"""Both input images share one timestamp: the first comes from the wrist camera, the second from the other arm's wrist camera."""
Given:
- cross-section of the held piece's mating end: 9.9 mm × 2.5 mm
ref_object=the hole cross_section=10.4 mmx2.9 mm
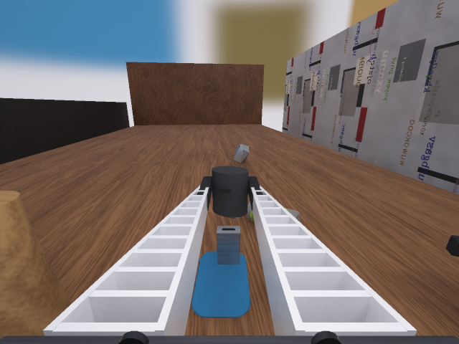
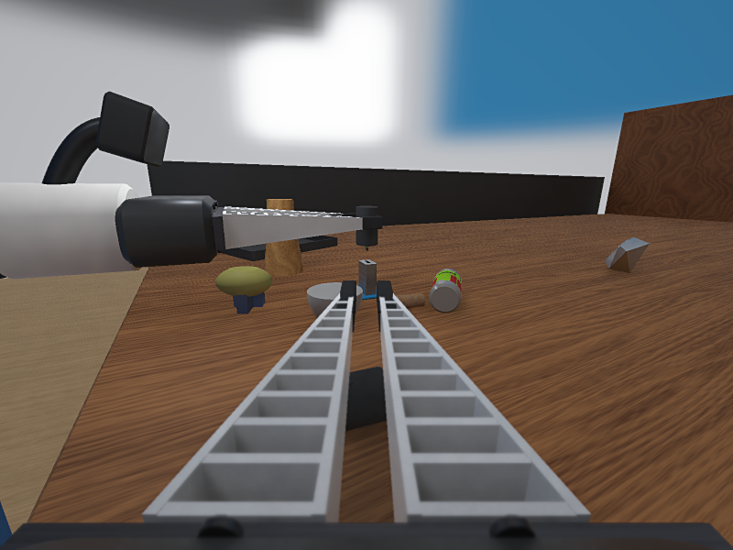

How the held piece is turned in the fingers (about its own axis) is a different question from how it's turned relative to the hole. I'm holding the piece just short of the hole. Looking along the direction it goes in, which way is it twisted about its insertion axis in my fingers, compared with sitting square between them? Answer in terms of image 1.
Clockwise
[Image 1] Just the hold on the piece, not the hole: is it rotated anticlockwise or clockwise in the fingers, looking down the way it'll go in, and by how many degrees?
Clockwise, 18.5°
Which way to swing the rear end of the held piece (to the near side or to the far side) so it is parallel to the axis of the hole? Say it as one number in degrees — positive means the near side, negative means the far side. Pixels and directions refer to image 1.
0.0
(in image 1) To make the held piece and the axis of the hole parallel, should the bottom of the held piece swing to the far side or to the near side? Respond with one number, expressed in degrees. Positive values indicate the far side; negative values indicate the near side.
0.0
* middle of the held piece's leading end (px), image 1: (229, 217)
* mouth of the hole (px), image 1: (228, 229)
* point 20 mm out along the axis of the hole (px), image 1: (228, 206)
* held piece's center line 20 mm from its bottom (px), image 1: (229, 192)
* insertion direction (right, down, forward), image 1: [0.00, 0.95, 0.30]
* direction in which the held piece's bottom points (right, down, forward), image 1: [0.00, 0.95, 0.30]
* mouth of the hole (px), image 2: (367, 261)
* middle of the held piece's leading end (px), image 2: (366, 249)
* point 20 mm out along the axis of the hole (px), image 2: (367, 240)
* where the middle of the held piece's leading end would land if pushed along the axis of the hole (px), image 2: (366, 262)
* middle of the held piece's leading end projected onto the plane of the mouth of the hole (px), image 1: (229, 230)
